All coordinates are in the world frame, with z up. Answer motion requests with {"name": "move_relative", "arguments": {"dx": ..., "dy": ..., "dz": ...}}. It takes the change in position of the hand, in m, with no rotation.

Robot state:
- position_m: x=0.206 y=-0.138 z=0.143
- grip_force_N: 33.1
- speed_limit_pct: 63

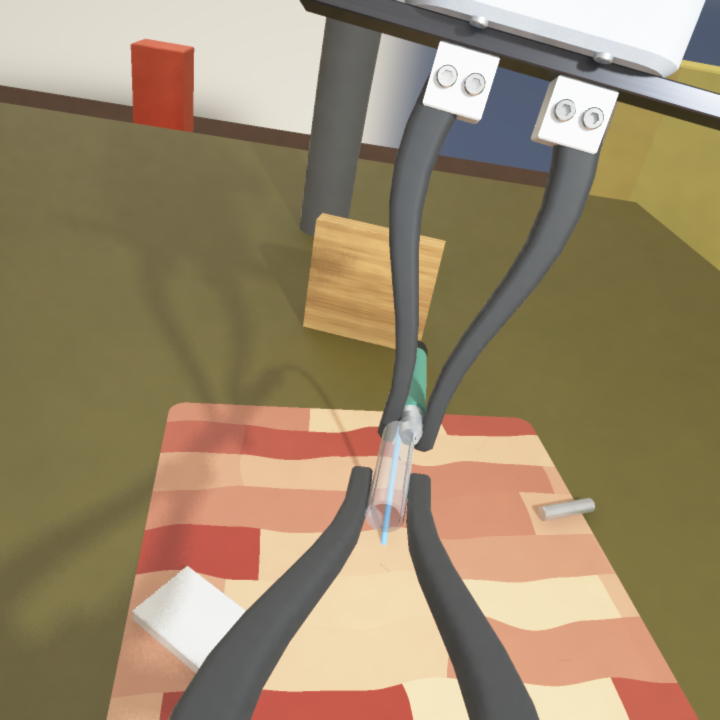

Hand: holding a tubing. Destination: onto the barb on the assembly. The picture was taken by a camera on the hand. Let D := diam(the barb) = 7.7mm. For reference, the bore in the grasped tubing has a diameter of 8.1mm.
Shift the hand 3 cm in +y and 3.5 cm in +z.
{"name": "move_relative", "arguments": {"dx": 0.000, "dy": 0.030, "dz": 0.035}}
